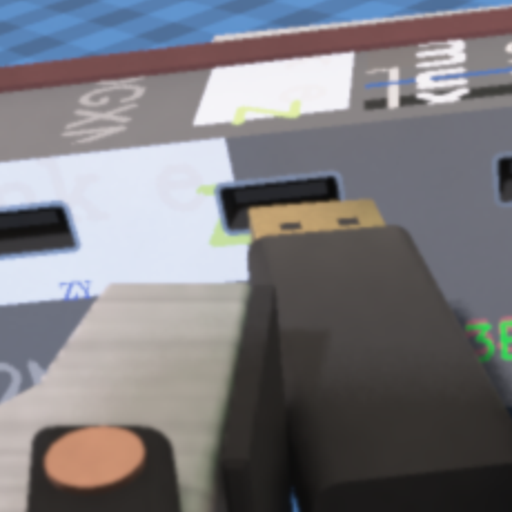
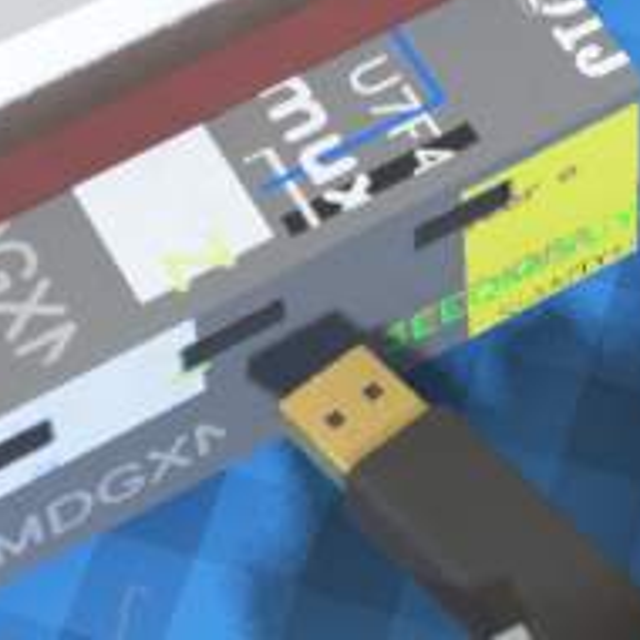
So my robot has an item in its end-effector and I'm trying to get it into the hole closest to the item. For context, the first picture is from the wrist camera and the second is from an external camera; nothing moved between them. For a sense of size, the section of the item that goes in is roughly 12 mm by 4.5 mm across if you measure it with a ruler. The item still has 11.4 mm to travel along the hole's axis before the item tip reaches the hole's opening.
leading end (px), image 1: x=312, y=225
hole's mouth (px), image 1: x=281, y=203
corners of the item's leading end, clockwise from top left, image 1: x=247, y=207, x=373, y=197, x=374, y=242, x=251, y=252
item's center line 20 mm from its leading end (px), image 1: x=345, y=312
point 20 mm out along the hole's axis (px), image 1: x=263, y=298
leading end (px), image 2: x=318, y=384
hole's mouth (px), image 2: x=234, y=334
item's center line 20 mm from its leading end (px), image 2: x=444, y=505
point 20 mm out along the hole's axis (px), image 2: x=323, y=477
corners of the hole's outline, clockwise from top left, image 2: x=182, y=349, x=282, y=297, x=285, y=319, x=186, y=370
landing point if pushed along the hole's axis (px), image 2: x=268, y=304
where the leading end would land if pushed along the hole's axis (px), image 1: x=319, y=175

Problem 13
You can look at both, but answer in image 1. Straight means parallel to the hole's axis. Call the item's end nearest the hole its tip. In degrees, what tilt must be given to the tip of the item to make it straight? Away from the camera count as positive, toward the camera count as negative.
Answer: -7°

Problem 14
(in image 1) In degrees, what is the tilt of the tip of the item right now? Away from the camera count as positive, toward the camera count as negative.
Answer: +7°

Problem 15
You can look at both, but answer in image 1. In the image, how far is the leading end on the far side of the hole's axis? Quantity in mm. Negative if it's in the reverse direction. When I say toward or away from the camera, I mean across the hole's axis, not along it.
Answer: -4

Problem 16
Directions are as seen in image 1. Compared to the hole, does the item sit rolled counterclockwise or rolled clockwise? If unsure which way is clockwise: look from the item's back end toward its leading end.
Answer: clockwise

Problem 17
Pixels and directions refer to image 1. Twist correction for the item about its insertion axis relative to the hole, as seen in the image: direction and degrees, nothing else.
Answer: counterclockwise 6°

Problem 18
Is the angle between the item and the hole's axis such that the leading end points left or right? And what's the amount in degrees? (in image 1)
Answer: 10° left

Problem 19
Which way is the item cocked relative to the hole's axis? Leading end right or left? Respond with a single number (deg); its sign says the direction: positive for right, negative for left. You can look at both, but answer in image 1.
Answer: -10

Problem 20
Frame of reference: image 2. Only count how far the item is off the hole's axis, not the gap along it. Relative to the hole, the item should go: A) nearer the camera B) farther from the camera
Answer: B
